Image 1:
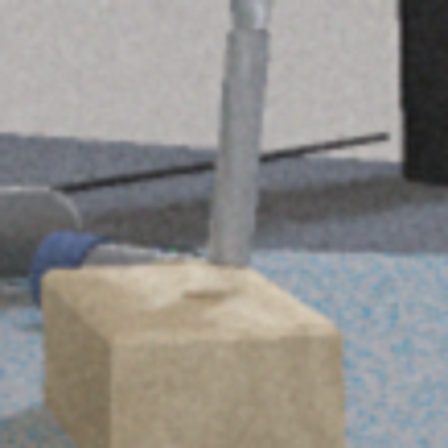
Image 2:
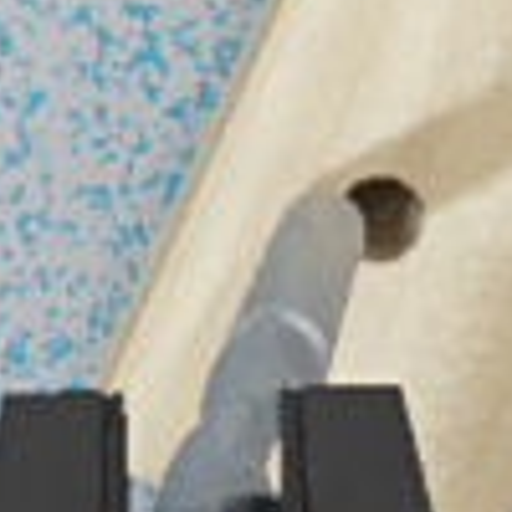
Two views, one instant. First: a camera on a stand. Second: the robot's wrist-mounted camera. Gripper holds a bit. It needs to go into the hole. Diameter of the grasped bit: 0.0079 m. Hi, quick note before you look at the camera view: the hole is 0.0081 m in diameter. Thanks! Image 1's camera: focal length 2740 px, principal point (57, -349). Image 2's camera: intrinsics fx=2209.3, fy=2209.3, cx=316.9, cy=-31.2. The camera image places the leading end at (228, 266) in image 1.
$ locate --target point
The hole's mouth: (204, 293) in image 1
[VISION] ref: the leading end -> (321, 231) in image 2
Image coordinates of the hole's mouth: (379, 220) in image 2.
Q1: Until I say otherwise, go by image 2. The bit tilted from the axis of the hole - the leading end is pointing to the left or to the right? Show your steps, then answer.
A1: Leading end at (321, 231)
50 mm back along its center line: (262, 397)
If it were straight, that would be at (364, 388)
The difference has a component of 101.2 px to the left
At about 14.8 px/mm, that's 101.2 / 14.8 = 6.8 mm
Its back end leans asin(6.8 / 50) = 8° that way, so its leading end points to the right
Answer: Right

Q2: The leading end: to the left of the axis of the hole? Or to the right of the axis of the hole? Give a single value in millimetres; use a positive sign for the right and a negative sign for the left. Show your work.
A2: Leading end at (321, 231), hole at (379, 220)
Gap along the axis ≈ 4.2 mm
Pushed straight in, it lands at (319, 221)
Its miss has a component of 60.5 px to the left
Scale that way ≈ 10.86 px/mm
Offset = 60.5 / 10.86 = 5.6 mm
Answer: -5.6
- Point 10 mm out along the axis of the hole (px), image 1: (203, 236)
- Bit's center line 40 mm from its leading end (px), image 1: (248, 41)
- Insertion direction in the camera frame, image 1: [0.01, 1.00, -0.05]
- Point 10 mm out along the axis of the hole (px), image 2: (389, 244)
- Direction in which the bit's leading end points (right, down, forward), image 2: [0.08, -0.11, 0.99]
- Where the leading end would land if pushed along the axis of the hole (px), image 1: (228, 290)
